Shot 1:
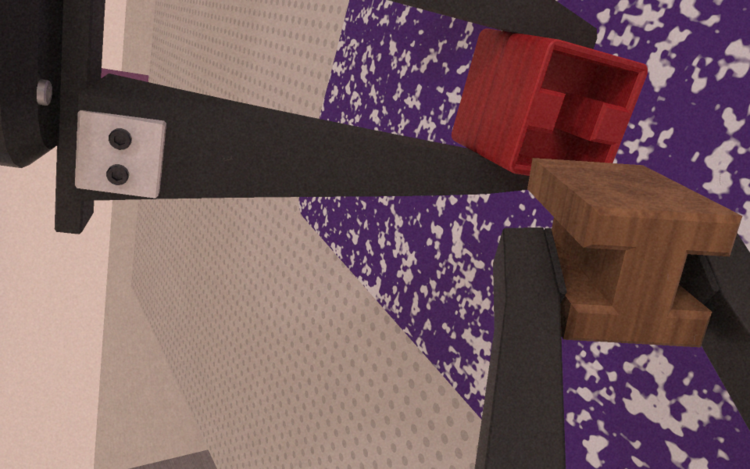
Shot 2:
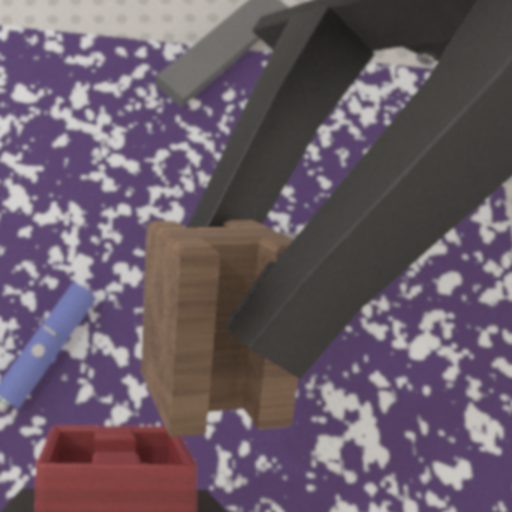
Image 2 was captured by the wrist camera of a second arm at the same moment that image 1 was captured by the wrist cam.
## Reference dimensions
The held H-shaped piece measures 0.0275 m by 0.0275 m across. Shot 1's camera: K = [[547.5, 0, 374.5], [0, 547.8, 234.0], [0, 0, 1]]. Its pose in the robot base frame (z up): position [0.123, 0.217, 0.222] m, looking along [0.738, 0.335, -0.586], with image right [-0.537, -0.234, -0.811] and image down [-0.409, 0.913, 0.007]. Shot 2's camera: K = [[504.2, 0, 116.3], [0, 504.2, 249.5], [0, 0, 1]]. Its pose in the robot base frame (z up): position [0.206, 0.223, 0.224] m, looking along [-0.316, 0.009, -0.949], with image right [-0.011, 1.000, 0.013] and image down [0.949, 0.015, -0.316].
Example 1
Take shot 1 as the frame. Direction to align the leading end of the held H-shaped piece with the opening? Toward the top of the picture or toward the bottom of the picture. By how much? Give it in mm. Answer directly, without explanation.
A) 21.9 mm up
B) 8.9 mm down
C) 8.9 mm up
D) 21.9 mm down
A

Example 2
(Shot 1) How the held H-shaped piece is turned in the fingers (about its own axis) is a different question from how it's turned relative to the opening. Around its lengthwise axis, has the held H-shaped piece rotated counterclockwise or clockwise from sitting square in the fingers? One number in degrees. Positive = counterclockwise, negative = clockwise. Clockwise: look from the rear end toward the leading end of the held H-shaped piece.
-5

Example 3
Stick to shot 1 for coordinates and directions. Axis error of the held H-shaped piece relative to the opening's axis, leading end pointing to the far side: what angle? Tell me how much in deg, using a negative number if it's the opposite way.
20

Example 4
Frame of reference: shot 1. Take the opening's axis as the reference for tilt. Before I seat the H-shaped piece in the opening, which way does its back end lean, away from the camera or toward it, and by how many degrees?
Toward the camera, by 20 degrees.

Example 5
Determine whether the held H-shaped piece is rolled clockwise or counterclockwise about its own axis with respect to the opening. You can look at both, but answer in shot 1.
Counterclockwise

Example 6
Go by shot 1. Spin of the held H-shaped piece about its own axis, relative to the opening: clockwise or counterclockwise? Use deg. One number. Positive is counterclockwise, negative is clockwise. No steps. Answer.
9
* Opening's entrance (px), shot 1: (580, 118)
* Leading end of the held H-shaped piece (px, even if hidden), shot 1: (575, 213)
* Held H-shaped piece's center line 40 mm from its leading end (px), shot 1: (648, 279)
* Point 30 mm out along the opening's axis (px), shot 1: (674, 150)
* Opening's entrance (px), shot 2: (115, 442)
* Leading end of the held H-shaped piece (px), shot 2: (209, 400)
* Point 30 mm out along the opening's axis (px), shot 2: (117, 314)
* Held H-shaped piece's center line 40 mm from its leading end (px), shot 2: (222, 238)
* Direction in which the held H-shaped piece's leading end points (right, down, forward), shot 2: [-0.02, 0.97, 0.26]
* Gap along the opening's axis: 9.9 mm
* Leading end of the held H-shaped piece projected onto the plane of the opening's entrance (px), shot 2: (209, 443)
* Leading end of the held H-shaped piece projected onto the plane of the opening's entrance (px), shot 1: (551, 199)
